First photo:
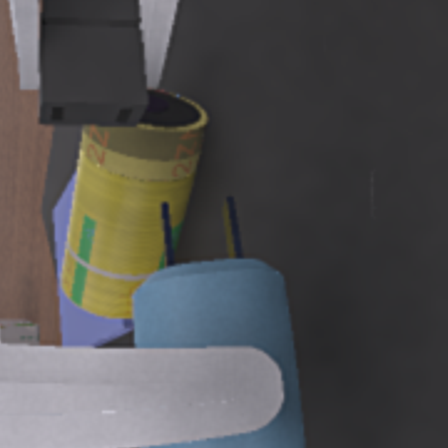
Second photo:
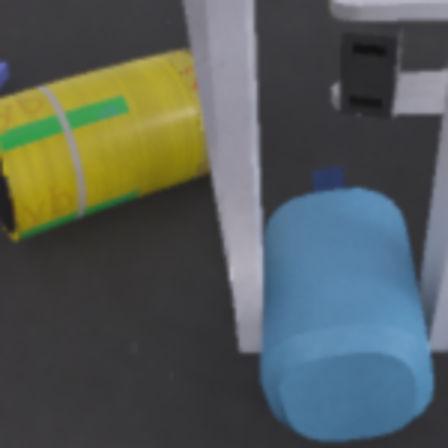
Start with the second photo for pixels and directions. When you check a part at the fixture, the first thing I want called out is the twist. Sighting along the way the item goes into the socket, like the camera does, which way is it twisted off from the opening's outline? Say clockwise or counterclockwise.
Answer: counterclockwise
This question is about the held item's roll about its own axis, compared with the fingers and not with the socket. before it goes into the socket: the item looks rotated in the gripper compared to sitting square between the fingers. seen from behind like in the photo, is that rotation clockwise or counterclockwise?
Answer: counterclockwise
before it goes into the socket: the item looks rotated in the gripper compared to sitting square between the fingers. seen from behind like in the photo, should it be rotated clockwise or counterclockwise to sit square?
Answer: clockwise
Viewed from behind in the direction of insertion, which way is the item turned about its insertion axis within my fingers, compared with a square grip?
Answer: Anticlockwise
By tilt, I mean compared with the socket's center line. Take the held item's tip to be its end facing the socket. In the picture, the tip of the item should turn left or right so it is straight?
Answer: right
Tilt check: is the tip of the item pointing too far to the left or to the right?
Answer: left
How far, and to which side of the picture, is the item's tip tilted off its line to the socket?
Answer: 11.3° to the left
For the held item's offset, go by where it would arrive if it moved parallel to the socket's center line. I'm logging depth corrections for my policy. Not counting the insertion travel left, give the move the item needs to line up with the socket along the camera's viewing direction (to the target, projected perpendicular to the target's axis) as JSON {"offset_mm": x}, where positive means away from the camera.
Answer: {"offset_mm": -21.3}
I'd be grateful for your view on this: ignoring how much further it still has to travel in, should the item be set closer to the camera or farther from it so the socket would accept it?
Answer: closer
